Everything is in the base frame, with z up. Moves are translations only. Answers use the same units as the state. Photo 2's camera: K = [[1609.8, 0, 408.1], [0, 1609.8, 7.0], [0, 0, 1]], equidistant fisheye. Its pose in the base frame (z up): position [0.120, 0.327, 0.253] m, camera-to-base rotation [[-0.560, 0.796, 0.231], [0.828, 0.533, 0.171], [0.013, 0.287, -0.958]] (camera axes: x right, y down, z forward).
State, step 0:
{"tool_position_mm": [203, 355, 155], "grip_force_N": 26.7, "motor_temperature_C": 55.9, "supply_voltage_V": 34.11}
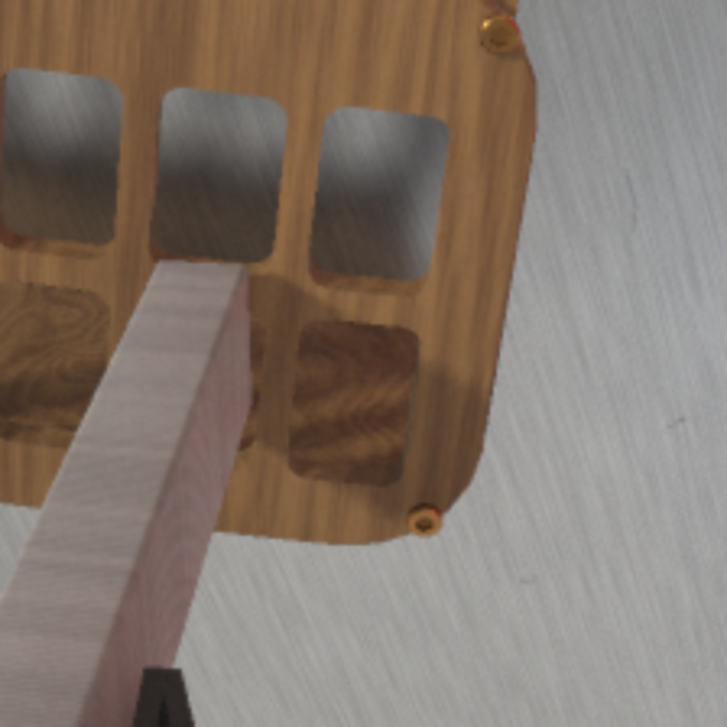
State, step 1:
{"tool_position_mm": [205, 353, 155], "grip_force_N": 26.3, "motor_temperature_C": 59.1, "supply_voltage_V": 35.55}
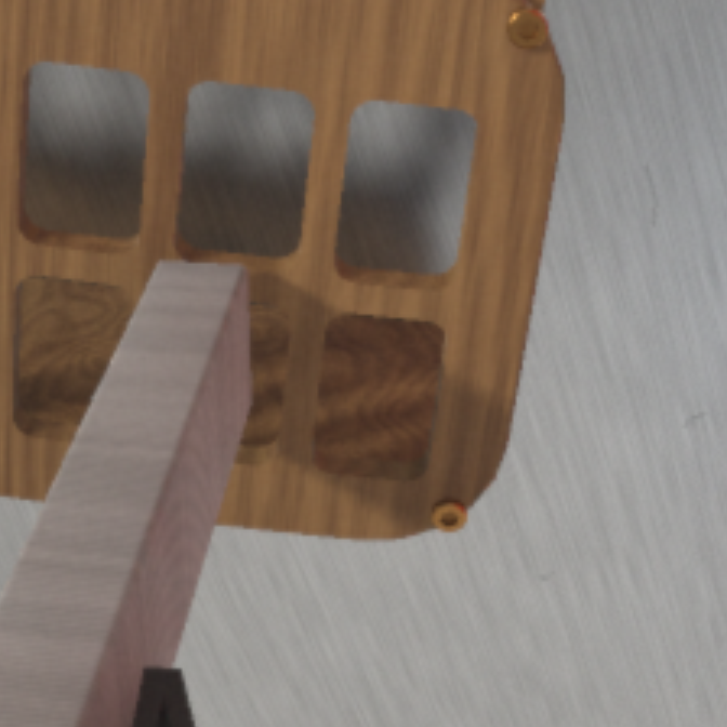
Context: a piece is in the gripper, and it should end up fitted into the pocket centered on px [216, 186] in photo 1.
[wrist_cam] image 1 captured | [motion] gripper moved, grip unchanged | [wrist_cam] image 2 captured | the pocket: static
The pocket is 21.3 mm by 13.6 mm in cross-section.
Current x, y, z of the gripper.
[205, 353, 155]
